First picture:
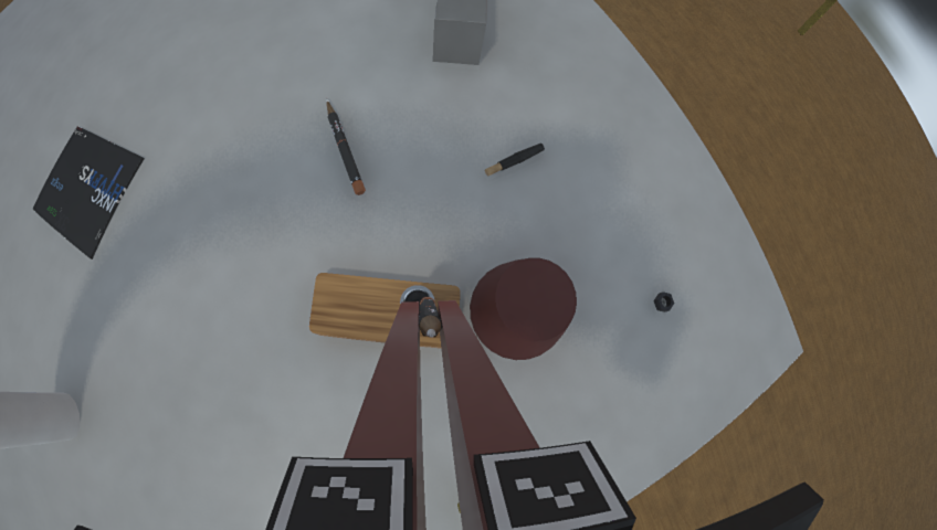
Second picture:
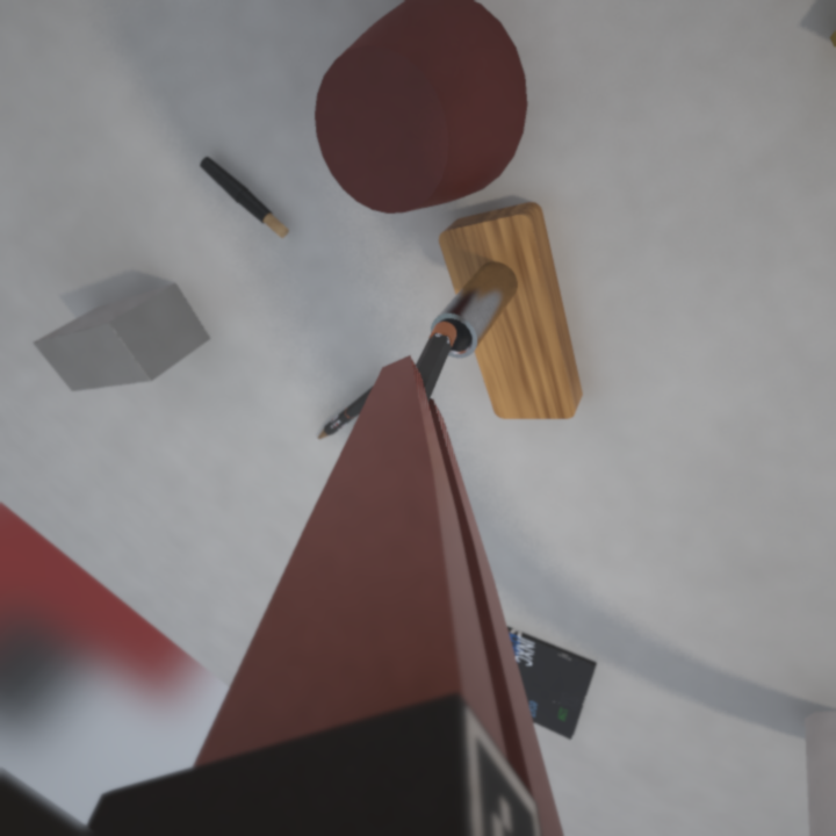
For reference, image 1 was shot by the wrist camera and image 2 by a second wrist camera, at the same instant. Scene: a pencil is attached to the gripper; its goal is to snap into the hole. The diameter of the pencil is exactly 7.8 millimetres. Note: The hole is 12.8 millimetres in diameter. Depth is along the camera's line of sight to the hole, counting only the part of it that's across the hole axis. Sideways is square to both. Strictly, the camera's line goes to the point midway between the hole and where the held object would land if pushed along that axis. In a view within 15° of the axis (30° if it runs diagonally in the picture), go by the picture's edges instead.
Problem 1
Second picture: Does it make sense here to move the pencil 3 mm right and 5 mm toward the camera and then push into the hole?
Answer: No. That move goes the wrong way. Tilt the pencil's tail end 7° left and 12° away from the camera, pivoting on its leading end. Shift the pencil 3 mm right and 5 mm away from the camera. Then guide it straight in.

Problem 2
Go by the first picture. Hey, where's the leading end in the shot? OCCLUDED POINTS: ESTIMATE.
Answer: (427, 304)

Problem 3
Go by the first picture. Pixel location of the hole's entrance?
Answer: (417, 302)

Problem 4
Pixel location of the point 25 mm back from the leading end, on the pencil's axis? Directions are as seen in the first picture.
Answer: (428, 310)

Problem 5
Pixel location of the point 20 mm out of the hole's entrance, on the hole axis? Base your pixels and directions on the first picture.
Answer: (416, 295)

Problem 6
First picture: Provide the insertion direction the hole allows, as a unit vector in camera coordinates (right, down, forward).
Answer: [-0.09, 0.24, 0.97]

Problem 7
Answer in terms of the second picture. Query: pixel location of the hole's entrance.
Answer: (453, 336)

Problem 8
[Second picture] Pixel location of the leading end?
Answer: (445, 331)

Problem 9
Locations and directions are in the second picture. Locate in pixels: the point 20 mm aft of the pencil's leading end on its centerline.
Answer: (432, 360)

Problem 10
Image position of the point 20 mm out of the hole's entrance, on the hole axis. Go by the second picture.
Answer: (428, 367)

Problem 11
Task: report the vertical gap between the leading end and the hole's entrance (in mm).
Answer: 6 mm

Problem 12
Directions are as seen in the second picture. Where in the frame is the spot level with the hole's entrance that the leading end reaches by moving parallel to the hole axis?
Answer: (453, 322)

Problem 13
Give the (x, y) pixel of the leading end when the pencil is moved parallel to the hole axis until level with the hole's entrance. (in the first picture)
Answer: (427, 306)
